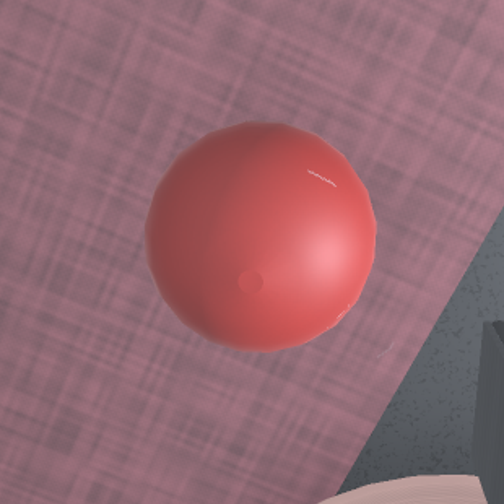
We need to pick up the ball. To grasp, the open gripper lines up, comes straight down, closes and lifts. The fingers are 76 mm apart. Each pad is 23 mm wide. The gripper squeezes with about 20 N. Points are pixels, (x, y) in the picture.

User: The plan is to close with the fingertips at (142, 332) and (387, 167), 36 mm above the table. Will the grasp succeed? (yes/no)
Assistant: yes
